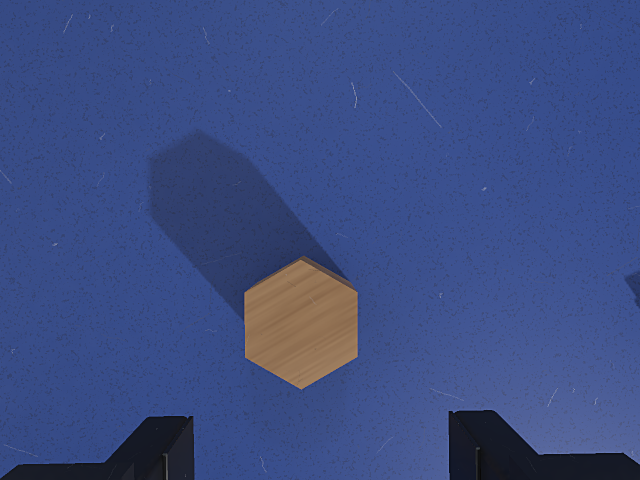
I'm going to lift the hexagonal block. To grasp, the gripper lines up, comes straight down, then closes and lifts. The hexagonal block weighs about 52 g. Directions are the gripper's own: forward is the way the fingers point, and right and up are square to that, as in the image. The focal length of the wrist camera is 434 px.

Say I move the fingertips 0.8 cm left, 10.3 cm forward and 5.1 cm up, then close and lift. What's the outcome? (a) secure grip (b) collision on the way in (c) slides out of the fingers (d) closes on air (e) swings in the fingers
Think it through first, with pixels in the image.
Open fingertips: (233, 254) and (370, 252)
Their height above the table: 1.4 cm
Way in: clear.
The fingers overlap it by 2.6 cm from their tips.
They meet a corner or a slope.
That's too steep for friction to hold.
Answer: c

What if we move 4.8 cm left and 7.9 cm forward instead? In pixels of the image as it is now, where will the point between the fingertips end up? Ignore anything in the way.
(214, 369)

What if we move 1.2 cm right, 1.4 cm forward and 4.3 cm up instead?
(357, 292)

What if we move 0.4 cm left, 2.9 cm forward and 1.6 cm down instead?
(310, 458)
